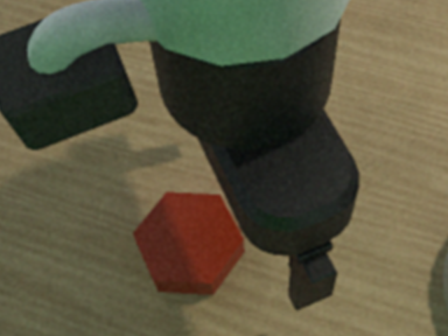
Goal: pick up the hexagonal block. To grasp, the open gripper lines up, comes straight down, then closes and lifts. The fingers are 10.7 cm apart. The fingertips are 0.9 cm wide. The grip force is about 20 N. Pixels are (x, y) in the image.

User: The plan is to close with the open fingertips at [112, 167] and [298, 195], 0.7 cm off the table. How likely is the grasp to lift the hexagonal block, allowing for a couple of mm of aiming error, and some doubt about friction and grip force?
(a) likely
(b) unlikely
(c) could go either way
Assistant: b
